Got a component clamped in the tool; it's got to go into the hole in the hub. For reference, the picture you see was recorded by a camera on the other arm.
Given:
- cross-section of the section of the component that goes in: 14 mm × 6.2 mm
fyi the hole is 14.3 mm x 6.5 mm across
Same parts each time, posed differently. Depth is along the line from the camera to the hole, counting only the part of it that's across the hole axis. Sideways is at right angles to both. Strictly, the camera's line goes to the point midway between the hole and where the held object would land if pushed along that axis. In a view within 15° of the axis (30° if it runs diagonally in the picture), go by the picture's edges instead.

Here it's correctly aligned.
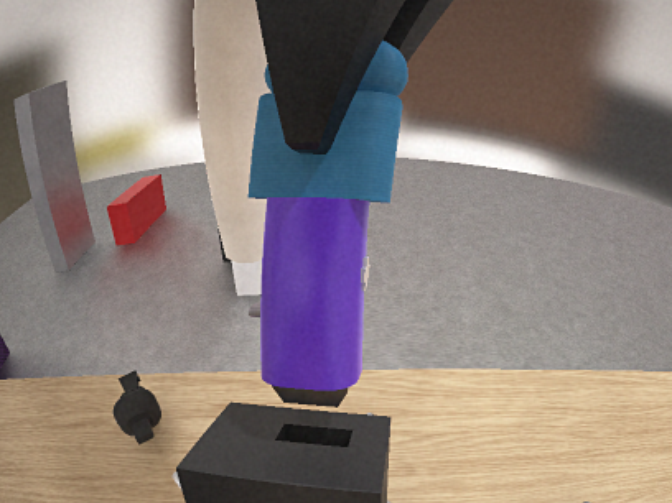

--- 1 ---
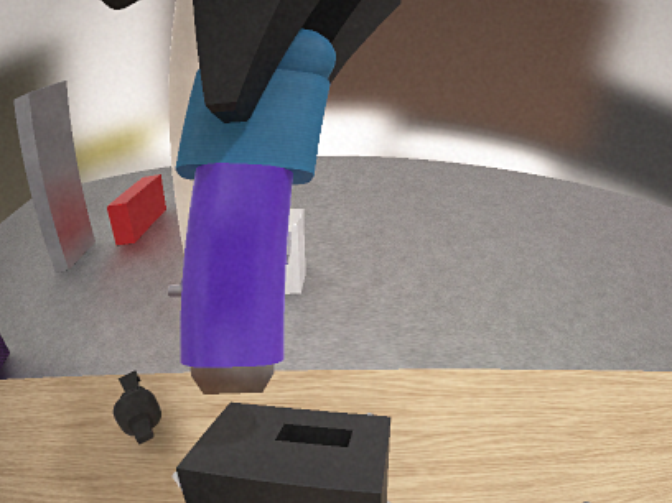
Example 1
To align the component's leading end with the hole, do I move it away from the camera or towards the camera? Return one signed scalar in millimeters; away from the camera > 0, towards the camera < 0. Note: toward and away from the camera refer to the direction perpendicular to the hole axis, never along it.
3.0
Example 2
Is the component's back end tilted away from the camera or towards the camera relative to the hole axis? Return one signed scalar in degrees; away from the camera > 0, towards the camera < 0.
8.4
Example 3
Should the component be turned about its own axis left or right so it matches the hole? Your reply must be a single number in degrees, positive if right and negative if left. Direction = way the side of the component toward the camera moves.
-23.0
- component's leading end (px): (233, 389)

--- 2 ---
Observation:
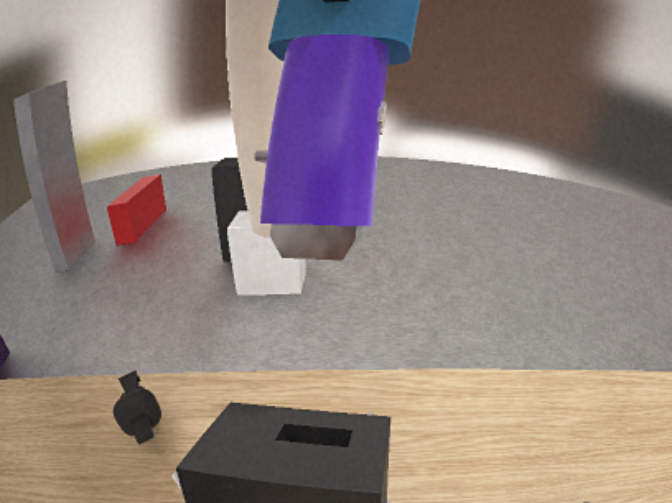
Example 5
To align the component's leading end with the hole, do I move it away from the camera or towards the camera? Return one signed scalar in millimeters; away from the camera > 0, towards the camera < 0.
0.0
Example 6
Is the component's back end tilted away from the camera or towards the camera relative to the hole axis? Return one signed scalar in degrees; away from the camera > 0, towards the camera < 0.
0.0
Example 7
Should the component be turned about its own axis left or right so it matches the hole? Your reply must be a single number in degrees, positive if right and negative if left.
0.0
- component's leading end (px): (315, 257)
